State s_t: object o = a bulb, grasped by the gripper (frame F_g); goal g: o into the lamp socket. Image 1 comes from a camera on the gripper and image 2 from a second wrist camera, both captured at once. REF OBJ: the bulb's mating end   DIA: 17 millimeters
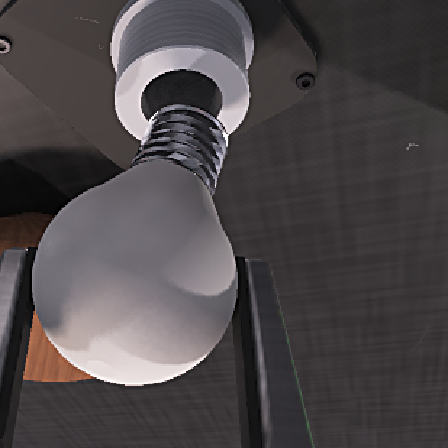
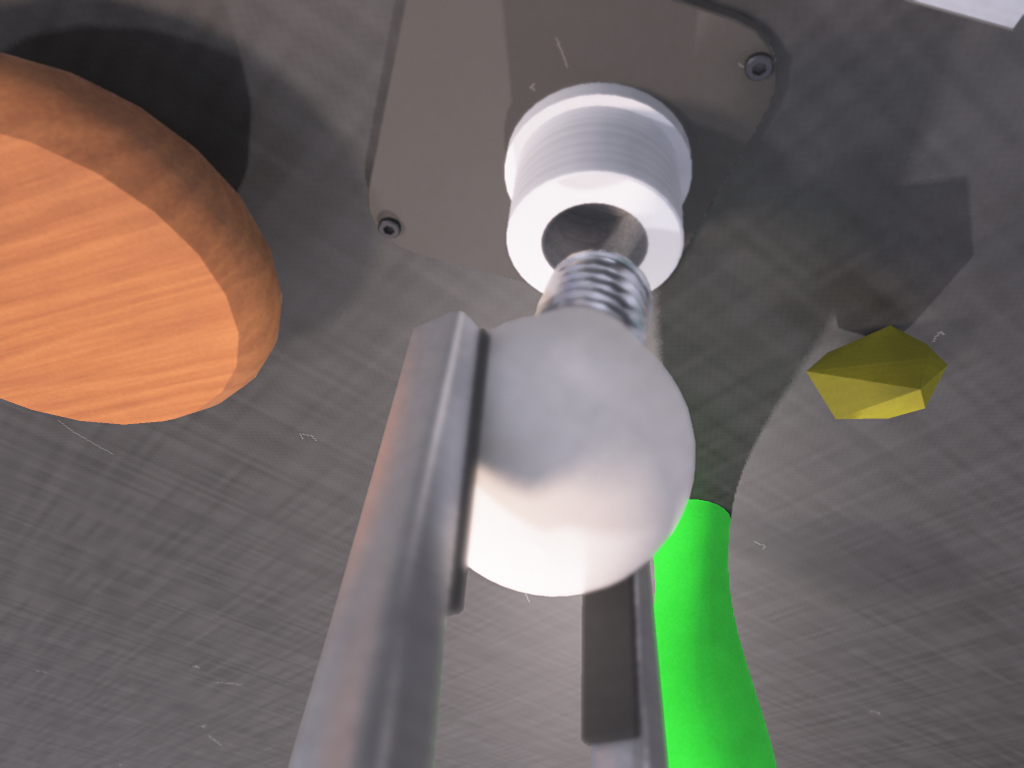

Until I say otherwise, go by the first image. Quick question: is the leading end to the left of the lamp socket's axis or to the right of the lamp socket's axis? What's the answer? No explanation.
right

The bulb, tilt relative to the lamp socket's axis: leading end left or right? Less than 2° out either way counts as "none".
right
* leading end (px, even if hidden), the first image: [188, 134]
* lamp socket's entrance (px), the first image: [181, 103]
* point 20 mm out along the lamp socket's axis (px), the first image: [181, 170]
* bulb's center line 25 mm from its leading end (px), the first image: [154, 226]
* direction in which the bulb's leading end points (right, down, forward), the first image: [0.31, -0.75, 0.58]
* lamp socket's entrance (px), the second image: [594, 245]
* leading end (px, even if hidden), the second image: [599, 294]
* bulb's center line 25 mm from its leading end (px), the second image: [571, 391]
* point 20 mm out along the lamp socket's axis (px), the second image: [590, 334]
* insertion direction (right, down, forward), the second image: [0.09, -0.77, 0.64]
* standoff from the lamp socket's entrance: 10.4 mm
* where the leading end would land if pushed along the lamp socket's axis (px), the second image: [601, 250]
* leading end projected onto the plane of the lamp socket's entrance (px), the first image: [188, 101]

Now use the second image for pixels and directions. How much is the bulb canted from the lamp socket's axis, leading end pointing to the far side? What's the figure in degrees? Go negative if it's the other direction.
+12

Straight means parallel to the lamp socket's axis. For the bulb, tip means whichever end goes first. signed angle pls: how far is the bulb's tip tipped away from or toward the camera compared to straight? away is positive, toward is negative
+12°
